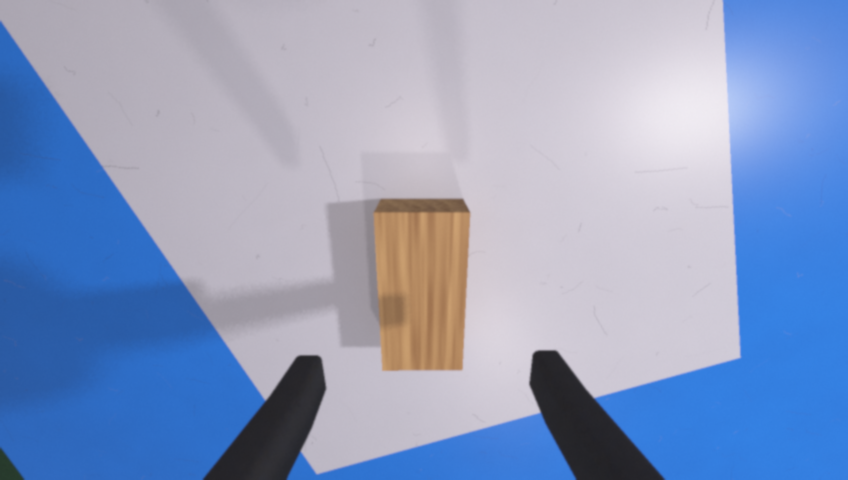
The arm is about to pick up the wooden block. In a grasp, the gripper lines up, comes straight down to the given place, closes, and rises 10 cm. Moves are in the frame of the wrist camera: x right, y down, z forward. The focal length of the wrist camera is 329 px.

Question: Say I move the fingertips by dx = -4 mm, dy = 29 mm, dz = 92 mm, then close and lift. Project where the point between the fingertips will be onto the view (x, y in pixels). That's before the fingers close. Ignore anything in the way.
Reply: (419, 359)

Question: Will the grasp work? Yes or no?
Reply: No

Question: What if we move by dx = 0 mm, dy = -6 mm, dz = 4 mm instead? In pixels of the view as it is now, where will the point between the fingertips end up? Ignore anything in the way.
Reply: (427, 352)

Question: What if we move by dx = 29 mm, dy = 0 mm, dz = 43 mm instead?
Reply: (485, 337)

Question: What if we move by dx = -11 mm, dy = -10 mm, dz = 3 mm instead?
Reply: (398, 341)

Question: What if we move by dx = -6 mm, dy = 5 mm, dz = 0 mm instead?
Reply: (410, 385)

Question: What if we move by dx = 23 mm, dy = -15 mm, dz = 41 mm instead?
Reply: (473, 308)

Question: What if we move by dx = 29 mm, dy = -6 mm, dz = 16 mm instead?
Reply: (498, 341)

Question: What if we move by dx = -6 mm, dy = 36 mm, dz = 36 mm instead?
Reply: (413, 416)
